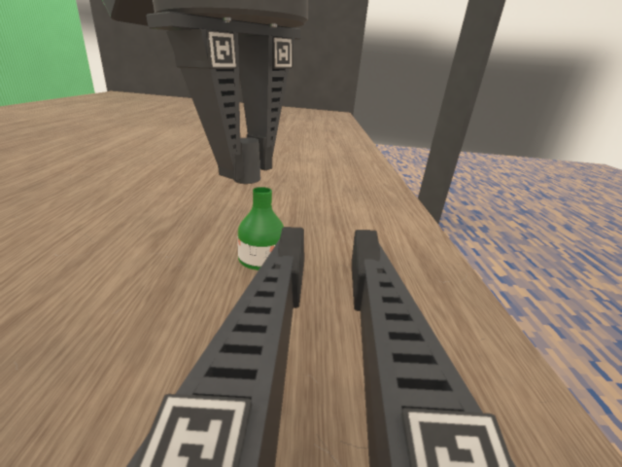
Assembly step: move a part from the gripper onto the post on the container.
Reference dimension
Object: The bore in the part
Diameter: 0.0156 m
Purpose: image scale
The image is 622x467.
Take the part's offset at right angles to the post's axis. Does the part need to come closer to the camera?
Yes.

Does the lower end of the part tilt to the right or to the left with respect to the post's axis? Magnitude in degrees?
right, 4°

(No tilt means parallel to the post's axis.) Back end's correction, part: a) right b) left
a
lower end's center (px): (247, 179)
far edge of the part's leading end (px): (247, 175)
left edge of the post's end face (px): (252, 189)
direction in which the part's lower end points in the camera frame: [-0.02, 0.88, 0.47]
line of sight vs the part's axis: 72°

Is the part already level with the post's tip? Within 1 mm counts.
no
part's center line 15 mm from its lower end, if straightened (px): (247, 158)
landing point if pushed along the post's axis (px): (247, 185)
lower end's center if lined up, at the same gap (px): (262, 183)
